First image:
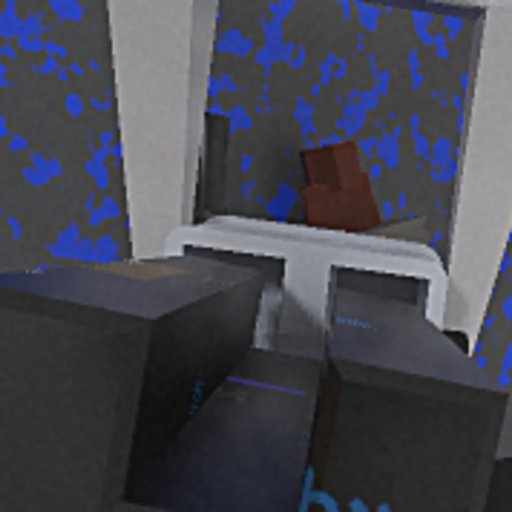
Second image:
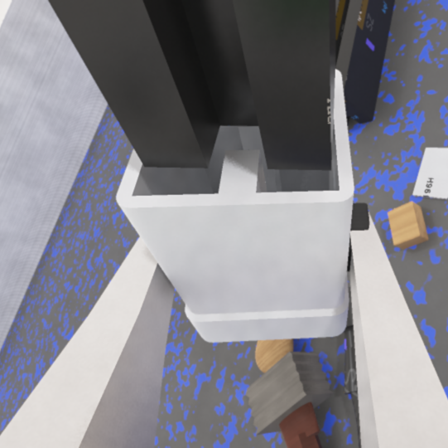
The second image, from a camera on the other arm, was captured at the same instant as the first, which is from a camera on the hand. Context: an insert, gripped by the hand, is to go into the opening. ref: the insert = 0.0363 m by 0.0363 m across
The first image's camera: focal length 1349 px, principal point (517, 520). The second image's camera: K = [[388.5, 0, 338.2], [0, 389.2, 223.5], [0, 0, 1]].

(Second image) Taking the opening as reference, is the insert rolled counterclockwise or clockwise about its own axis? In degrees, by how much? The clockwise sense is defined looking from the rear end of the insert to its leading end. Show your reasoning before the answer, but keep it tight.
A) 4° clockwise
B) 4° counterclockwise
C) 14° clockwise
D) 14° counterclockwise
Across its leading end, its midline runs from (176, 111) to (328, 113)
Matched to the opening, that would run from (175, 115) to (328, 110)
So it's rolled about 4° clockwise
=> A

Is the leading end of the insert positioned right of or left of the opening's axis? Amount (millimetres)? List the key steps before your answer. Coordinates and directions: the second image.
Leading end at (252, 112), opening at (245, 126)
Gap along the axis ≈ 3.2 mm
Pushed straight in, it lands at (254, 124)
Its miss has a component of 9.2 px right
Scale that way ≈ 4.43 px/mm
Offset = 9.2 / 4.43 = 2.1 mm
=> Right, 2.1 mm

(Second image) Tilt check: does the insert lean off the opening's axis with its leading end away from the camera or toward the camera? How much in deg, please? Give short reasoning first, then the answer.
If it were straight, the insert would be seen about 53° from end-on
It's seen about 52° from end-on
Its rear end leans 53 - 52 = 1° toward the camera, so its leading end points away from the camera
=> Away, 1°

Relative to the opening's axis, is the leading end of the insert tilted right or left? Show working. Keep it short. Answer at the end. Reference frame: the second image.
Leading end at (252, 112)
20 mm back along its center line: (233, 23)
If it were straight, that would be at (236, 21)
The difference has a component of 3.1 px left
At about 5.6 px/mm, that's 3.1 / 5.6 = 0.6 mm
Its rear end leans asin(0.6 / 20) = 2° that way, so its leading end points right
=> Right
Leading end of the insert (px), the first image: (281, 387)
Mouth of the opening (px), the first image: (294, 383)
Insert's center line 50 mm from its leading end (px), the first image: (264, 428)
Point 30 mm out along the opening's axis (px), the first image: (282, 408)
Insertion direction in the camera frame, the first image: [-0.10, -0.22, 0.97]
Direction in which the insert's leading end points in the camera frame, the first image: [-0.13, -0.20, 0.97]
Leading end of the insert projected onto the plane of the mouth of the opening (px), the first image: (282, 385)

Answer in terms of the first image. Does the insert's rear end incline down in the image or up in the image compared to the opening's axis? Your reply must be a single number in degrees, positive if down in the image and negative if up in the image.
-1
